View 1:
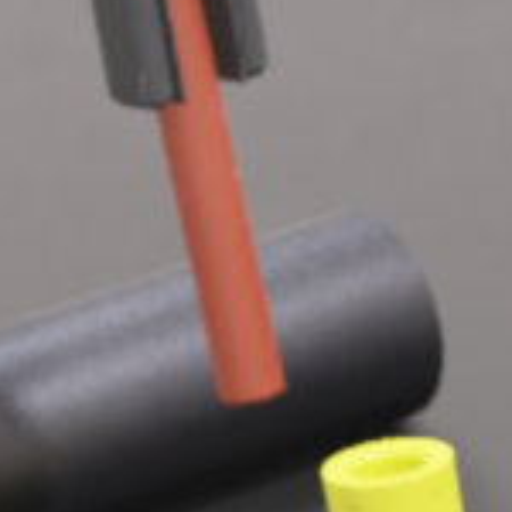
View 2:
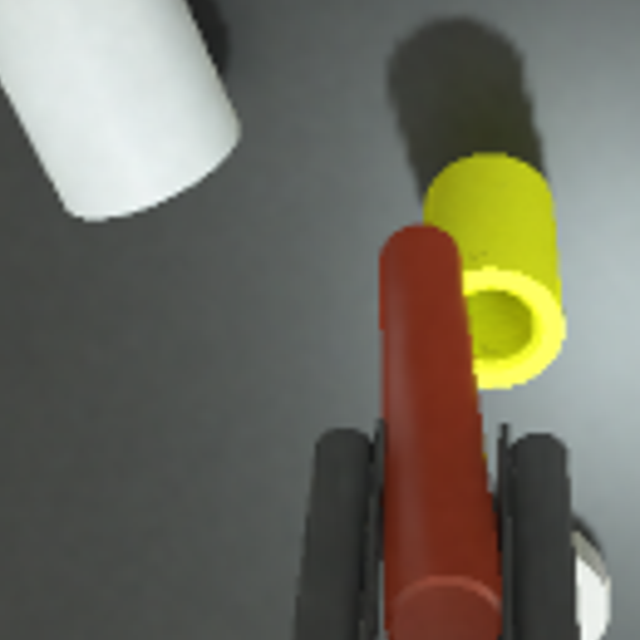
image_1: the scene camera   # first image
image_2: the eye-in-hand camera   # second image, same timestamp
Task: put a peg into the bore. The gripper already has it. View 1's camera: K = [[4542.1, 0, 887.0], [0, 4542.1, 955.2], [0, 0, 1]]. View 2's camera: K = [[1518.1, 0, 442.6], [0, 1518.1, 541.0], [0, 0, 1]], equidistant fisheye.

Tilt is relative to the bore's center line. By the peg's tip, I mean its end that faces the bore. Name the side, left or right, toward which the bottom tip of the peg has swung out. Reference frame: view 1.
right

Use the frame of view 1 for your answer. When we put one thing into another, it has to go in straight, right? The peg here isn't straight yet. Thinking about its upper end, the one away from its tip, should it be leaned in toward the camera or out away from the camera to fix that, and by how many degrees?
In toward the camera, 9 degrees.

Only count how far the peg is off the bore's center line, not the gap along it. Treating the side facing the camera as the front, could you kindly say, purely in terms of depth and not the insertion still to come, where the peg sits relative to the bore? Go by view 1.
Behind it

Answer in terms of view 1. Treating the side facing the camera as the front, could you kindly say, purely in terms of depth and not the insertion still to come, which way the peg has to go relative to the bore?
Toward the front

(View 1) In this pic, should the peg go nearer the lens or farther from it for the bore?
Nearer

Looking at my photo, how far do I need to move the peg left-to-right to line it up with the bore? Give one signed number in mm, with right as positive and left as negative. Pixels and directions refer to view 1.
+13.7 mm

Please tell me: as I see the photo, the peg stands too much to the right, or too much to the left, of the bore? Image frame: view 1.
Too much to the left
